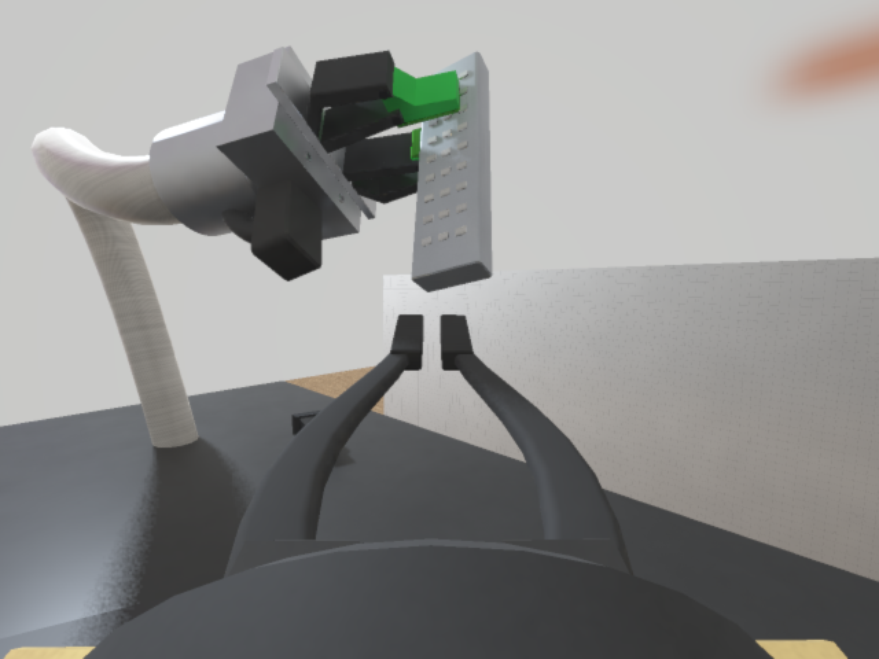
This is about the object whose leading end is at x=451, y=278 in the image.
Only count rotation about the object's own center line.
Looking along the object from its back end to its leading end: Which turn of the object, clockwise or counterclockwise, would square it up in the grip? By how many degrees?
Counterclockwise, 12°
